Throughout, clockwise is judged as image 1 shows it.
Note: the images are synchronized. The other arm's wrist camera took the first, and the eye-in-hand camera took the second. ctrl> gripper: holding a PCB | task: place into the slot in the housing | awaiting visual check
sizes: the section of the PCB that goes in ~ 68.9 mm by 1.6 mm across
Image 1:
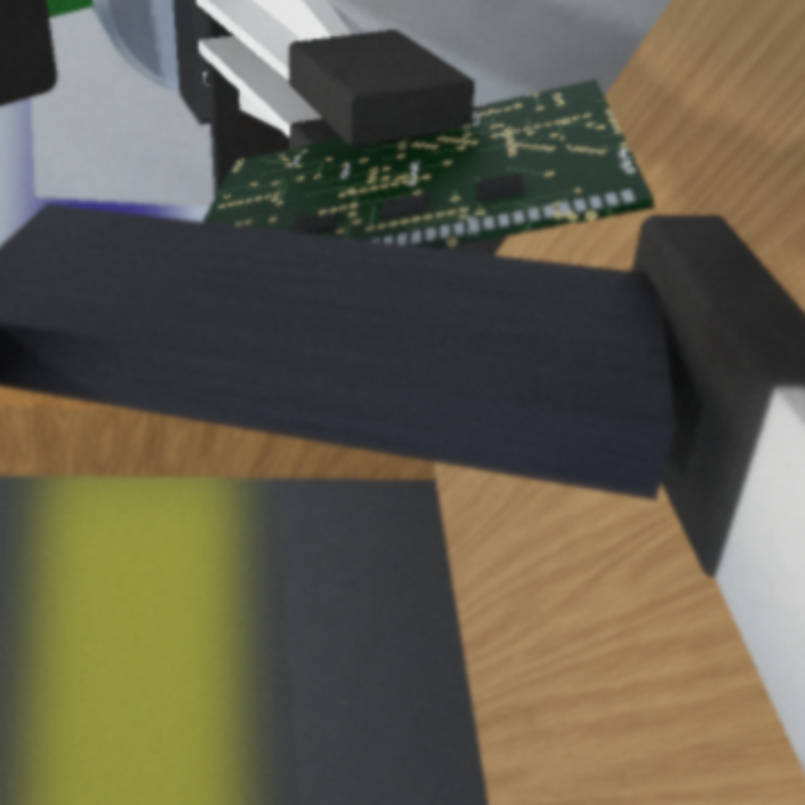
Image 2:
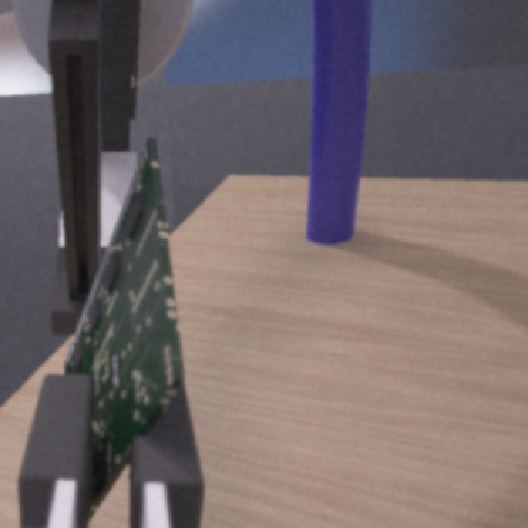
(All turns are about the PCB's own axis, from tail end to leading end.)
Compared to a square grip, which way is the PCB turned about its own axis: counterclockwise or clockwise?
counterclockwise
